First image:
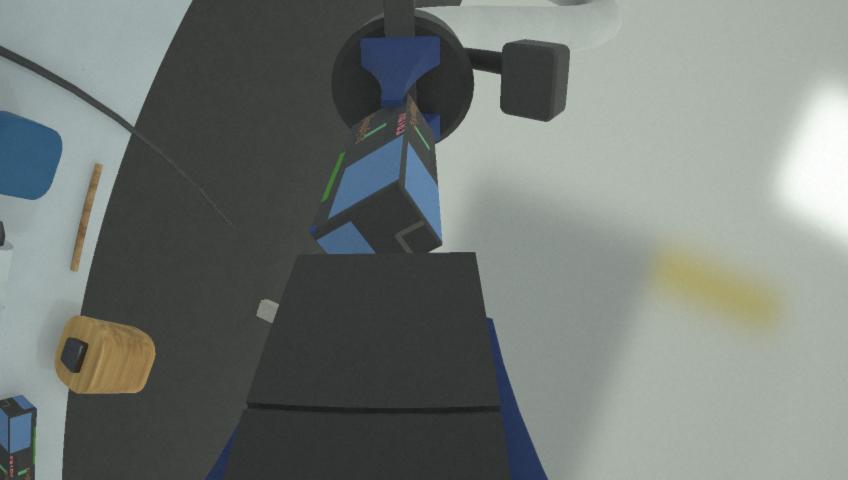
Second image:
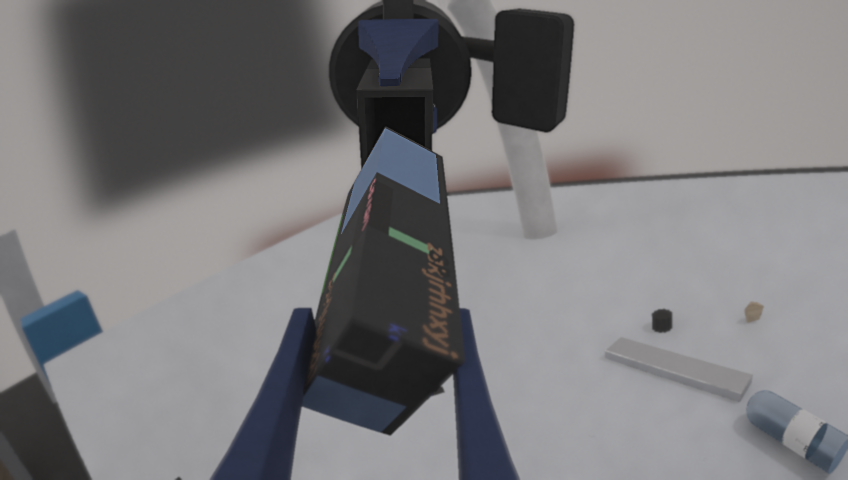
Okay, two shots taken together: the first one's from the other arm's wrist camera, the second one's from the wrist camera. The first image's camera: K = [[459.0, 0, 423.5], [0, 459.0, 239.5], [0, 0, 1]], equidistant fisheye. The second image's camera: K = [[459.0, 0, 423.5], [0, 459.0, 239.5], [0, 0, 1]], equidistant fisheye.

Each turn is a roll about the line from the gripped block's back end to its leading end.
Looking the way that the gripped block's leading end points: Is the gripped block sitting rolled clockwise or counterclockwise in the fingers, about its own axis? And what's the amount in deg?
clockwise, 30°
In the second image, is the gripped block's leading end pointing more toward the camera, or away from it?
away
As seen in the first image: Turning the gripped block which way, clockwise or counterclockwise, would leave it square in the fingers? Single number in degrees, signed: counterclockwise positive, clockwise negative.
-30
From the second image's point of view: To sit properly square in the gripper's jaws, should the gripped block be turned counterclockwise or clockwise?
counterclockwise
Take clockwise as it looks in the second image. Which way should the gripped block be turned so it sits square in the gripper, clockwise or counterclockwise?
counterclockwise
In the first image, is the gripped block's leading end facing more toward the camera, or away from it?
toward
